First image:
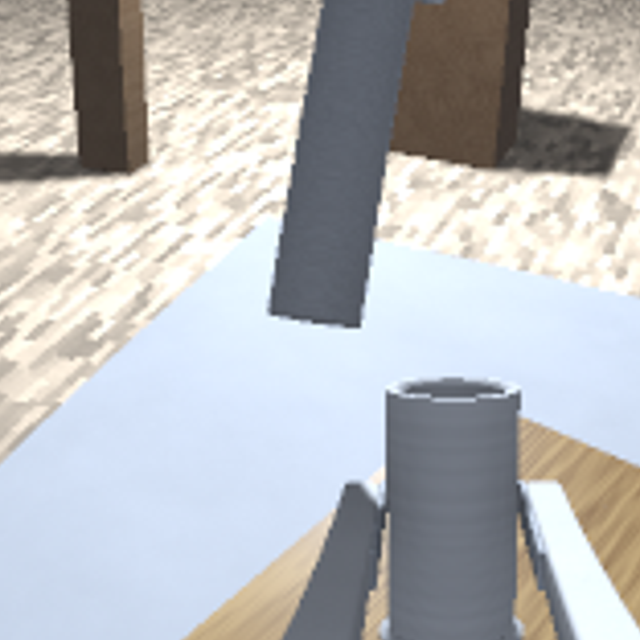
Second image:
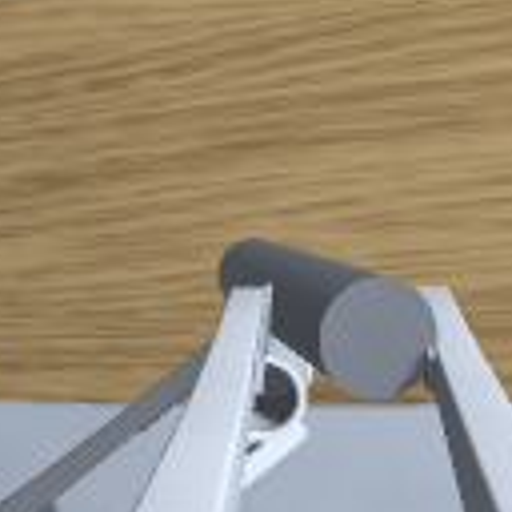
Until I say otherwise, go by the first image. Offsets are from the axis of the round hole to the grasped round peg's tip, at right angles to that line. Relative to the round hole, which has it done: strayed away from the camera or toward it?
away
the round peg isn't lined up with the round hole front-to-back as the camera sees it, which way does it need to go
forward, toward the camera
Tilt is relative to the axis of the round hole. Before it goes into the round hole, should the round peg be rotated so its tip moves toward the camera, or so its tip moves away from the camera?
It should be rotated so its tip moves away from the camera.
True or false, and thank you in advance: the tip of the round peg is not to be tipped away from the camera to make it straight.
False
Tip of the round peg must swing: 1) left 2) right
2
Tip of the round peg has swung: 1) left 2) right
1
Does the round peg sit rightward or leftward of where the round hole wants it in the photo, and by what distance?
Leftward, 24 mm
